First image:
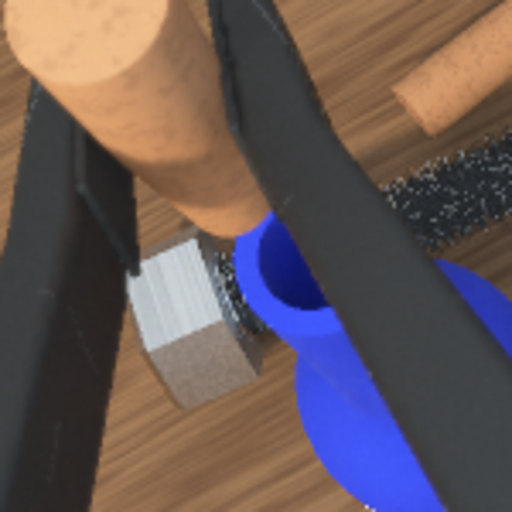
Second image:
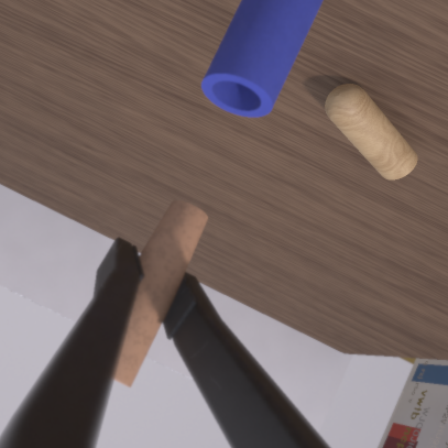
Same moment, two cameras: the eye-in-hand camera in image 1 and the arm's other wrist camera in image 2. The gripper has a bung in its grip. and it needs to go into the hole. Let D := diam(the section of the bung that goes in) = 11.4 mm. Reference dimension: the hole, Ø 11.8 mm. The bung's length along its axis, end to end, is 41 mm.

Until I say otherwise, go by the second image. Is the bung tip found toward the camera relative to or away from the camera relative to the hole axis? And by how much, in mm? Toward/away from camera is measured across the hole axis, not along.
toward, 2.1 mm

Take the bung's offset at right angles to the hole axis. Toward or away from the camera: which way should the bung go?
Away from the camera

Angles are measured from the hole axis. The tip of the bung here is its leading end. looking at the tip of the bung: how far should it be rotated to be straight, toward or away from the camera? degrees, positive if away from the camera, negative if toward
-2°

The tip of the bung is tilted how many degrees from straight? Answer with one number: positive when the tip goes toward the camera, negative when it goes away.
-2°

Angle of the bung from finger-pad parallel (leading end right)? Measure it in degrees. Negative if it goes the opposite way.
3

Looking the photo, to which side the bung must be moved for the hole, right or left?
Left

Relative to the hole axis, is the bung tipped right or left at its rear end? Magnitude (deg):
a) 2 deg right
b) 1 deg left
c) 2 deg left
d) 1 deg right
c

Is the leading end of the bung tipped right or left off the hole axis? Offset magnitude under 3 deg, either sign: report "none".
none

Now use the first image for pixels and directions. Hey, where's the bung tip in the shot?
(229, 188)

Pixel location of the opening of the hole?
(310, 254)

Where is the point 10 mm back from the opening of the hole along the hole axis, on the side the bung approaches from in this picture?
(286, 226)

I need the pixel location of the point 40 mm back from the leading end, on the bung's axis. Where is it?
(89, 8)

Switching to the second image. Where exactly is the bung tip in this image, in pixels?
(189, 210)

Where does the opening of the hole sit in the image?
(236, 96)

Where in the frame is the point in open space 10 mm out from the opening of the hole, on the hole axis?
(218, 134)

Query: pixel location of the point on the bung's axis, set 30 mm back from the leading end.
(128, 329)

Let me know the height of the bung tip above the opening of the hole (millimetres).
29.7 mm

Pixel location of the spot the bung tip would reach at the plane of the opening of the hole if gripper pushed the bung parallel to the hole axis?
(244, 94)

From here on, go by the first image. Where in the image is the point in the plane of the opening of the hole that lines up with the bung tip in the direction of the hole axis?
(309, 279)
